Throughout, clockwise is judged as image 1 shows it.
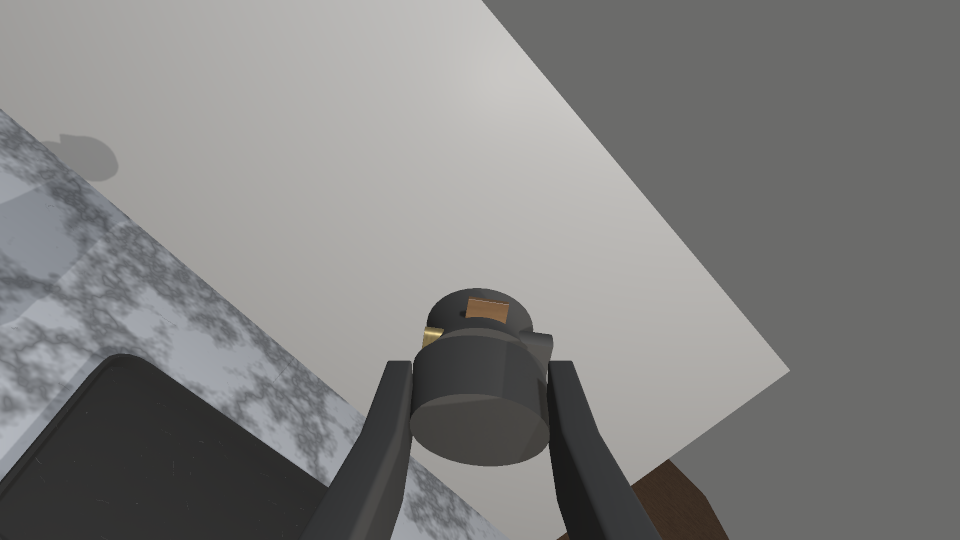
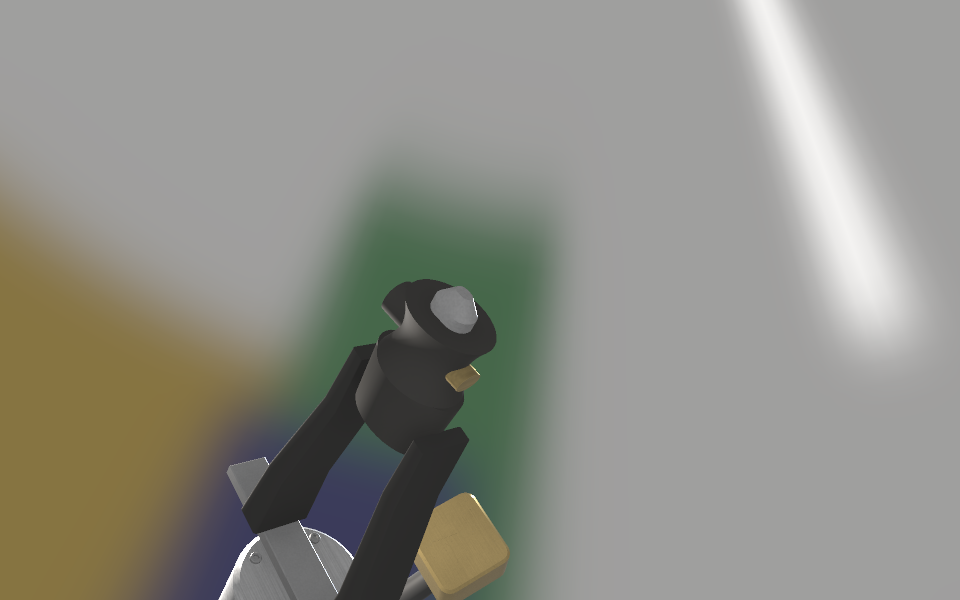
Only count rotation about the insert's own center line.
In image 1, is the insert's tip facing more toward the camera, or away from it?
Away
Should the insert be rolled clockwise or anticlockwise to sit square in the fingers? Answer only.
Anticlockwise
